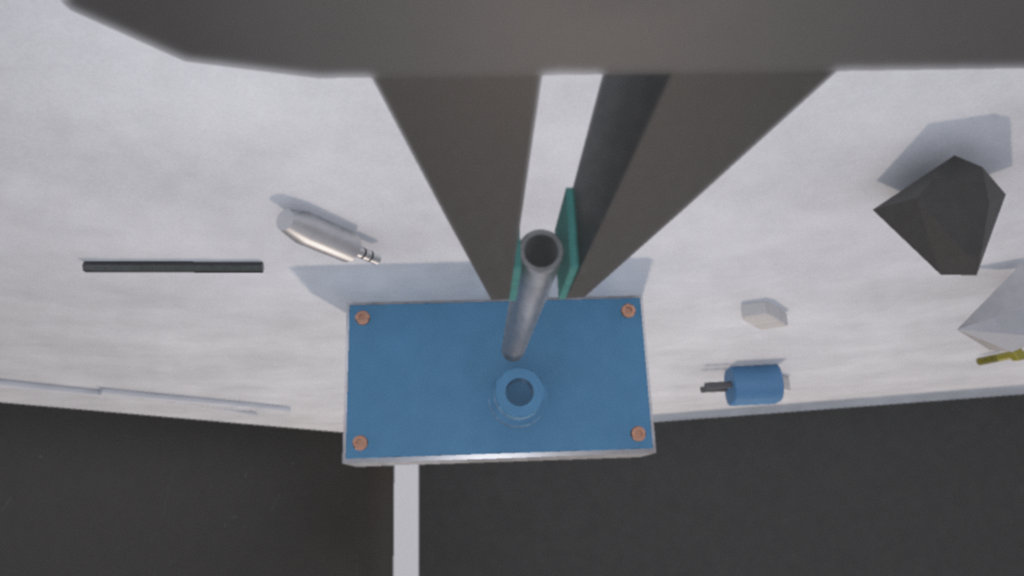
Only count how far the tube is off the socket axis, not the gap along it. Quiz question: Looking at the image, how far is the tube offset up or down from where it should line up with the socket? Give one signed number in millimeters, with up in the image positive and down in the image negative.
+14.9 mm

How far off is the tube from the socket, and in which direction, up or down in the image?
14.9 mm up

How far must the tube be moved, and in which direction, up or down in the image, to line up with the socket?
14.9 mm down

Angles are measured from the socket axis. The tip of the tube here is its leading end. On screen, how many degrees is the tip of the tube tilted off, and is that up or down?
3°, up

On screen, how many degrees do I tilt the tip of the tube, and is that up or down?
3°, down

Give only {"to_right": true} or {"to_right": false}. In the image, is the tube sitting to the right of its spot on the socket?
{"to_right": false}

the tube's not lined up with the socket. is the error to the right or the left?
to the left

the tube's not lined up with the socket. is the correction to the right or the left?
to the right
